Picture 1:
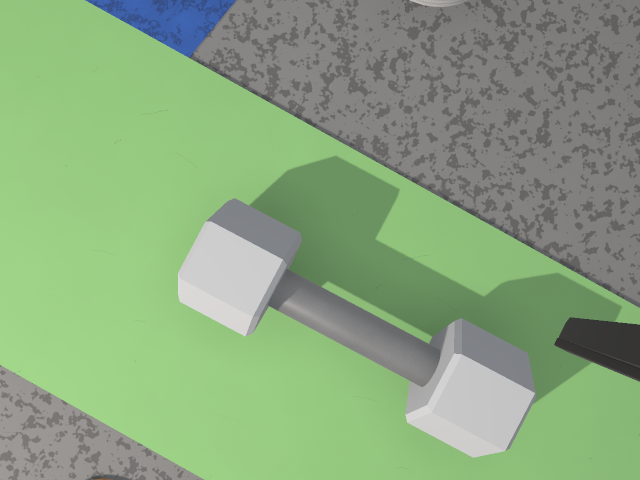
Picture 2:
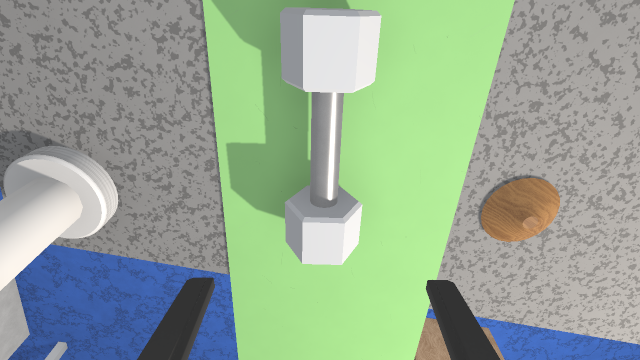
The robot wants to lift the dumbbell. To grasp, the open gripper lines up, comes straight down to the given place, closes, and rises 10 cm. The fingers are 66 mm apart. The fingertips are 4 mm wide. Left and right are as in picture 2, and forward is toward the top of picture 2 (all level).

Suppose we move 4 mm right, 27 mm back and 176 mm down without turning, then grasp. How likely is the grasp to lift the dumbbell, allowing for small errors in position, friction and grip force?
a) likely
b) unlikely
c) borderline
c
